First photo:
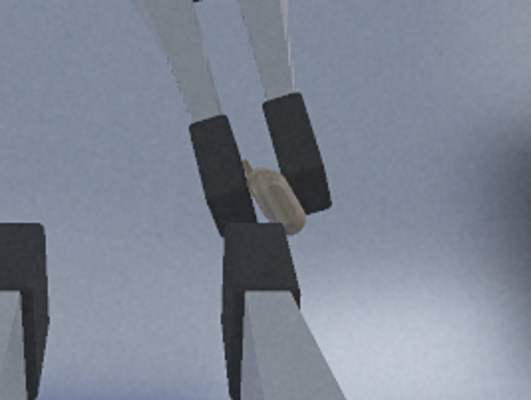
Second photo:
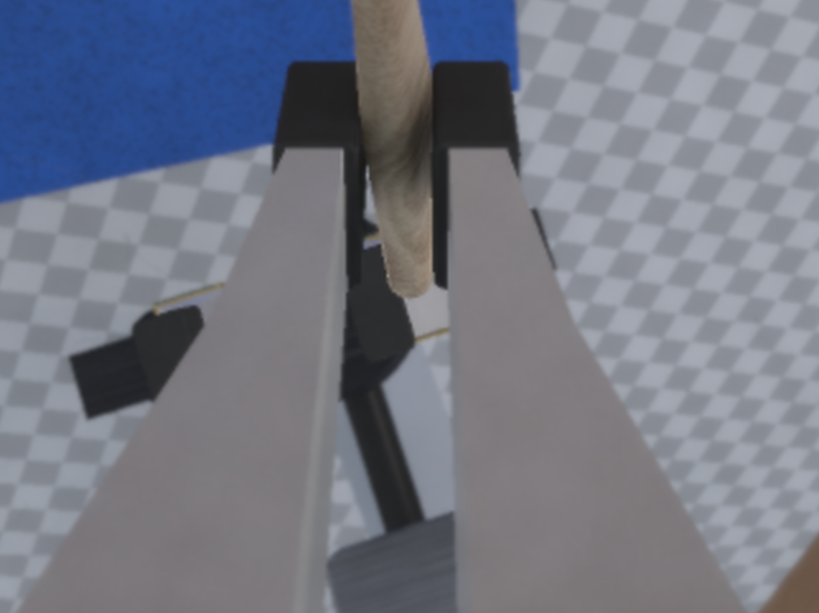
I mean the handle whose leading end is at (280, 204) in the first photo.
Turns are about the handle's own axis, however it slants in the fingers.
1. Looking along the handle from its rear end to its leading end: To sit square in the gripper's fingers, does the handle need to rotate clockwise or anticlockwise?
Anticlockwise
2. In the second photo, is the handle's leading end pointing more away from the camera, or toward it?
Away
